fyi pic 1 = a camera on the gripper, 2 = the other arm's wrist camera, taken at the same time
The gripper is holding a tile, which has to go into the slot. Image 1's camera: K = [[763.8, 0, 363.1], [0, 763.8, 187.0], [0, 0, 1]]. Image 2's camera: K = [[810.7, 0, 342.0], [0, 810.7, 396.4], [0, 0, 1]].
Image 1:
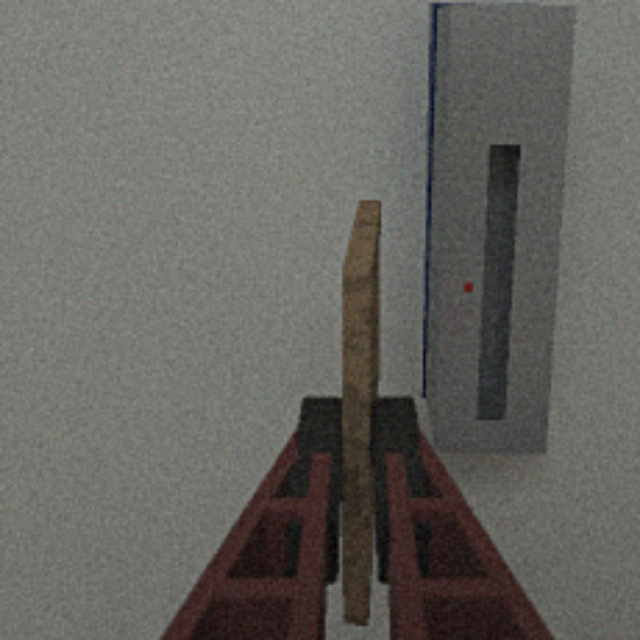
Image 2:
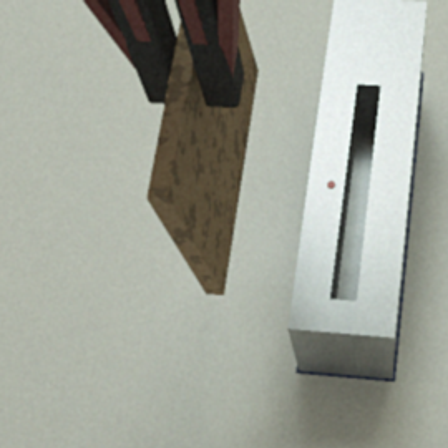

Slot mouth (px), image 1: [497, 287]
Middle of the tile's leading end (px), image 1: [369, 343]
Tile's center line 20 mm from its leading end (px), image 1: [362, 399]
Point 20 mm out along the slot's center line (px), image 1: [518, 327]
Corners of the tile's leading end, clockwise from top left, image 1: [359, 199], [380, 200], [378, 475], [358, 475]
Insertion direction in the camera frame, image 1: [0.00, -0.20, 0.98]
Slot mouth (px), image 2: [356, 187]
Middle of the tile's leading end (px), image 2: [233, 178]
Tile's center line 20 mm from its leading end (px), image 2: [208, 117]
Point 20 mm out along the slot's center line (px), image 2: [354, 129]
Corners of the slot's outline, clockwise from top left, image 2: [356, 83], [381, 85], [356, 301], [329, 299]
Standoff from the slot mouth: 11.0 mm
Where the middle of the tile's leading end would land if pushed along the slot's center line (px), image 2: [242, 206]
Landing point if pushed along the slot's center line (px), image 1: [368, 320]
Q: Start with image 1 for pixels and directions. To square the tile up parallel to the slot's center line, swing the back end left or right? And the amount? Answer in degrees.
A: 4 degrees right
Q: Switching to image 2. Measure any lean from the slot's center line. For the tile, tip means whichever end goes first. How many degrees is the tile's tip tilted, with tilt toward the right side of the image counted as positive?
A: 4°
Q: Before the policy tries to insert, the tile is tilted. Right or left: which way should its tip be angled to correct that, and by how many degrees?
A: Left, 4 degrees
